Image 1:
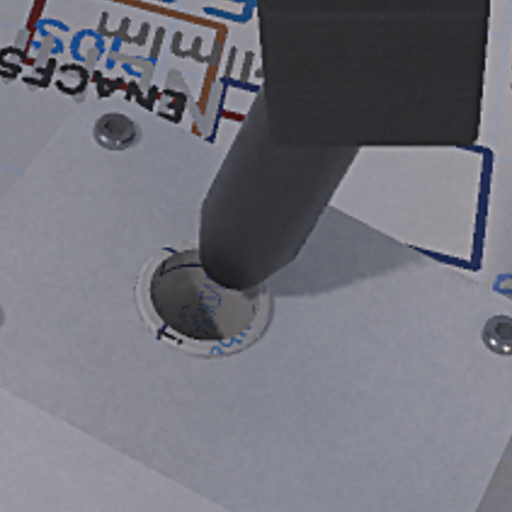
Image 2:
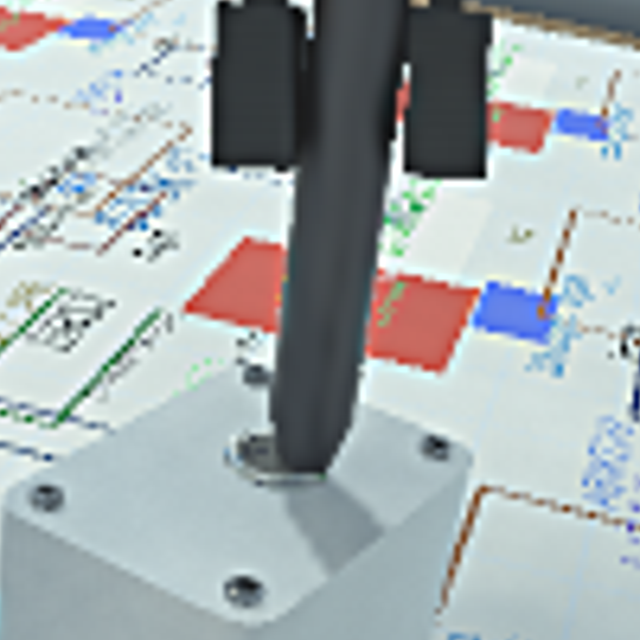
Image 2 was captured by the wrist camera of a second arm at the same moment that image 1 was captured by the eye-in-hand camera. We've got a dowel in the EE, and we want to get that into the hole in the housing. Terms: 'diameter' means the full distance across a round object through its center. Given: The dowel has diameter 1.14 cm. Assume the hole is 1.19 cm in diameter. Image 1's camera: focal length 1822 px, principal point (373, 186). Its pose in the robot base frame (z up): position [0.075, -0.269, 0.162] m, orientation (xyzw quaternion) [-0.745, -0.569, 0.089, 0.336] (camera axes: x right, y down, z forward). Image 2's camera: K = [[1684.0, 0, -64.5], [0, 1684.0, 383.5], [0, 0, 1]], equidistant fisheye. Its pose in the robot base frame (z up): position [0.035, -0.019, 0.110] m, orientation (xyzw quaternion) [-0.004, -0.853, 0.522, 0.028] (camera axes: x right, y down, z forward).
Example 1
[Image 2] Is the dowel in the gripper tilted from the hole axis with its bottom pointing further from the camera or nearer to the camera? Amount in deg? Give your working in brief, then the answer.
If it were straight, the dowel would be seen about 62° from end-on
It's seen about 56° from end-on
Its top leans 62 - 56 = 6° nearer to the camera, so its bottom points further from the camera
Answer: Further, 6°

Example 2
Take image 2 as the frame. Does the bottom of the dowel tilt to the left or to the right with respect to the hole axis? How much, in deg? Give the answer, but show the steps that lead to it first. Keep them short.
Bottom at (305, 457)
50 mm back along its center line: (350, 104)
If it were straight, that would be at (360, 91)
The difference has a component of 8.0 px to the left
At about 8.42 px/mm, that's 8.0 / 8.42 = 1.0 mm
Its top leans asin(1.0 / 50) = 1° that way, so its bottom points to the right
Answer: Right, 1°

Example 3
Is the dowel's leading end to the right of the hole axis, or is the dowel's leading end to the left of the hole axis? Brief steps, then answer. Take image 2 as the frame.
Bottom at (305, 457), hole at (279, 455)
Gap along the axis ≈ 1.7 mm
Pushed straight in, it lands at (303, 468)
Its miss has a component of 26.1 px to the right
Scale that way ≈ 7.5 px/mm
Offset = 26.1 / 7.5 = 3.5 mm
Answer: Right

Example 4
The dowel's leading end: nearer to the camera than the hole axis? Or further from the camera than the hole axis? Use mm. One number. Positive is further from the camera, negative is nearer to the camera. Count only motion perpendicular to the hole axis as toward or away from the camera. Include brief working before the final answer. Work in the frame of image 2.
Image 2: bottom at (305, 457), hole at (279, 455)
Image 1: bottom at (232, 261), hole at (204, 294)
Let g be the gap along the axis, d the offset away from image 2's camera, and s the offset to the right in image 2
s ≈ 3.5 mm
In image 2 it looks 0.2 mm out along the axis: 0.88 g + 0.47 d = 0.2
In image 1 it looks 1.8 mm across the axis (right is positive): -0.97 d - 0.25 s = 1.8
Solving: g = 1.7 mm, d = -2.8 mm
Answer: -2.8

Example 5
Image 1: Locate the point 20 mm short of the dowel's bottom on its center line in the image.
(292, 151)

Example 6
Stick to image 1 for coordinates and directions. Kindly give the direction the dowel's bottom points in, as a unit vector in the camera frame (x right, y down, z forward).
[-0.35, 0.57, 0.74]

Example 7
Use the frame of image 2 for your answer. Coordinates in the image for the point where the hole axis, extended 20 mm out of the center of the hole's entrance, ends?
(300, 318)

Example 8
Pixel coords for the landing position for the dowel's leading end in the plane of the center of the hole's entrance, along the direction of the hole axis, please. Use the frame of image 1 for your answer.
(229, 270)

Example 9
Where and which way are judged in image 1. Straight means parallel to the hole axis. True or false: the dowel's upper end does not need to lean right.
true

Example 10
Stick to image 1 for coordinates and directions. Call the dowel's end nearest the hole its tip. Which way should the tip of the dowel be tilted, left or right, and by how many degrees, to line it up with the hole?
Right, 6 degrees
